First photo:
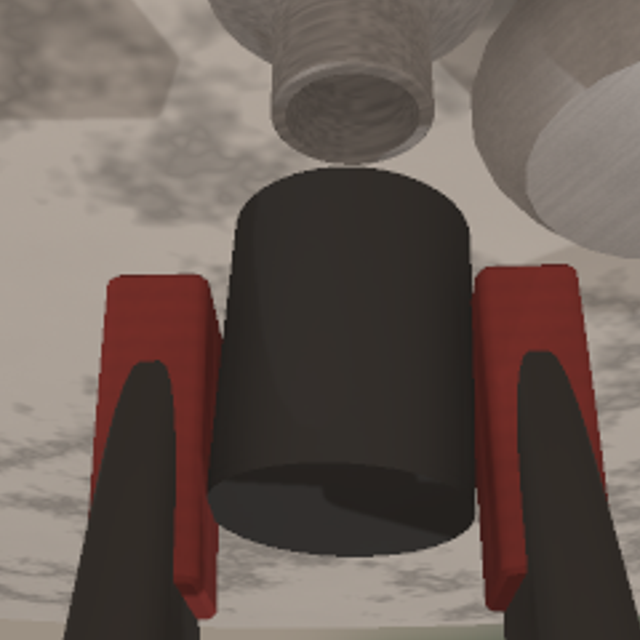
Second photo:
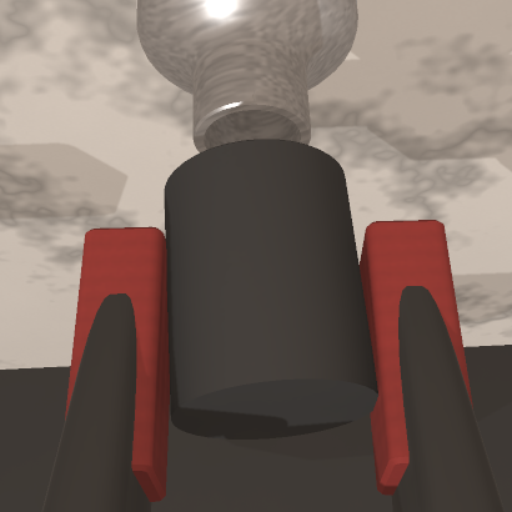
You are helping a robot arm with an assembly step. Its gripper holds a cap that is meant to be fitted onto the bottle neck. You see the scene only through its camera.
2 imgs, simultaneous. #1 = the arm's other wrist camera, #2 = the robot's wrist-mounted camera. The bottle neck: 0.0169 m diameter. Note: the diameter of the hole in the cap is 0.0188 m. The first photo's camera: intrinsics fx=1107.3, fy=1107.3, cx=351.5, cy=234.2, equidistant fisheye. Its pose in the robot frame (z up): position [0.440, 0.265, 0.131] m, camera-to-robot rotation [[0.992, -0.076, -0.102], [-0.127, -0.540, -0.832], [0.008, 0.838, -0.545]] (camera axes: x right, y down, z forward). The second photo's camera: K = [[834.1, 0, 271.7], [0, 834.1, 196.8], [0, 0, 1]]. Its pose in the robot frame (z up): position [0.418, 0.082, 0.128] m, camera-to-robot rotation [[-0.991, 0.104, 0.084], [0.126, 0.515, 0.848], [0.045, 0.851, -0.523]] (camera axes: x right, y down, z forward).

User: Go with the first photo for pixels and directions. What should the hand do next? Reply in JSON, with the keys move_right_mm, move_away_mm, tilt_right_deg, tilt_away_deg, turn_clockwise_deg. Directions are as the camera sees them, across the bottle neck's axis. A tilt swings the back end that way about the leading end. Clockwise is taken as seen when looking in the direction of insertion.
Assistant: {"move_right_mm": 0.1, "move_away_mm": -5.0, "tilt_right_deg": 3, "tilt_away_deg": 2, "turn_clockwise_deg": 0}
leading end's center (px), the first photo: (352, 237)
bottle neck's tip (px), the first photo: (352, 117)
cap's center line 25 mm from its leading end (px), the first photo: (342, 469)
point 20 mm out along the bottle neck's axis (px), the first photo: (354, 286)
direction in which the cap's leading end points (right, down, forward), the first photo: [0.04, -0.82, 0.57]
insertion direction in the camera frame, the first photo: [-0.01, -0.84, 0.55]
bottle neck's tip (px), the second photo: (252, 139)
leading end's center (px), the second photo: (255, 188)
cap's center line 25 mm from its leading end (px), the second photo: (272, 374)
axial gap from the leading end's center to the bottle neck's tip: 11.4 mm
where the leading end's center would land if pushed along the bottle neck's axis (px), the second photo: (252, 118)
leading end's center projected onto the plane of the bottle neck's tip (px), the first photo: (351, 147)

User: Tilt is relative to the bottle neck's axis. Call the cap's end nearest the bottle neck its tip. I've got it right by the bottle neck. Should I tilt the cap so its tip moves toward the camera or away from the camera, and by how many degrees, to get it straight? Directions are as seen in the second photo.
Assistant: Tip away from the camera, 2°

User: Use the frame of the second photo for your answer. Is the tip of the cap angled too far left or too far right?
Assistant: Too far left

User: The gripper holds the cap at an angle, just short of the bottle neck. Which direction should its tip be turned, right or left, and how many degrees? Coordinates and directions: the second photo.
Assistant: Right, 3 degrees
